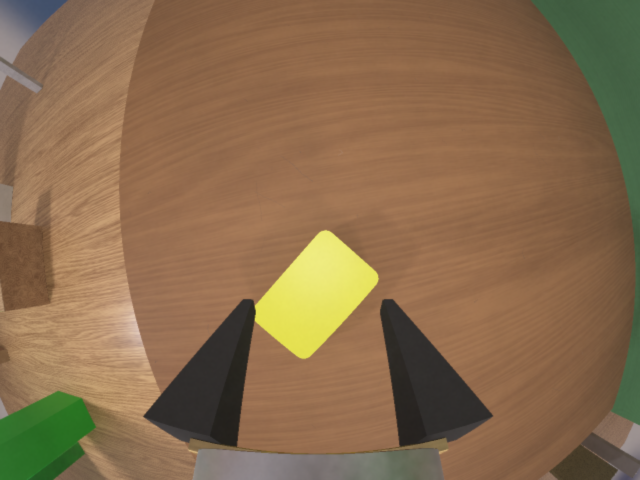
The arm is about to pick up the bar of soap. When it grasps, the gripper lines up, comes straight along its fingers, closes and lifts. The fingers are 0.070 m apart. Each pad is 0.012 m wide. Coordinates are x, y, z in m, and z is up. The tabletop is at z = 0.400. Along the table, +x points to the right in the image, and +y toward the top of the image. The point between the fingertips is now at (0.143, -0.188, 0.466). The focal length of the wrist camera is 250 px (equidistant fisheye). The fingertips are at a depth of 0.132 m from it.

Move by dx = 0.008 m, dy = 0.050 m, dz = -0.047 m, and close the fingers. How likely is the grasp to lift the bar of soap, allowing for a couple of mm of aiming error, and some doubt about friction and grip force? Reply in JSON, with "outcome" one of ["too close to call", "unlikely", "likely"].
{"outcome": "unlikely"}
